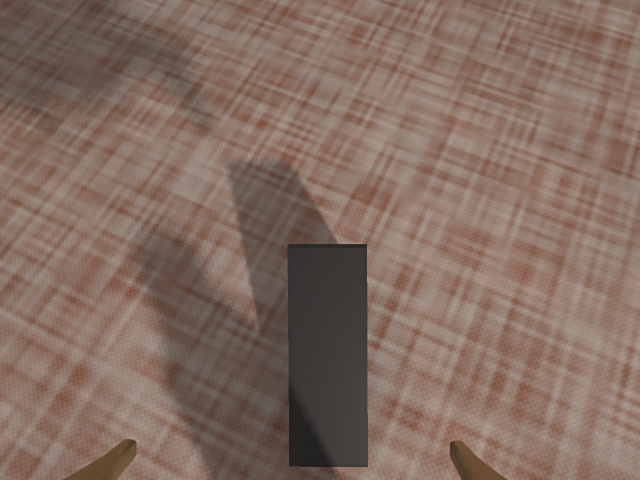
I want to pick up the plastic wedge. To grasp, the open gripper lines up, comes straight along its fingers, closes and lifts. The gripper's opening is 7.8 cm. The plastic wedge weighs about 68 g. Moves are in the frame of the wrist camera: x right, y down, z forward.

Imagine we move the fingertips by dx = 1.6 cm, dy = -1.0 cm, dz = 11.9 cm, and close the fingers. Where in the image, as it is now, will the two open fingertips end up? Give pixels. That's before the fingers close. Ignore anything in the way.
(257, 328) and (421, 328)

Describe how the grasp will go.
It's held firmly, and lifts cleanly.
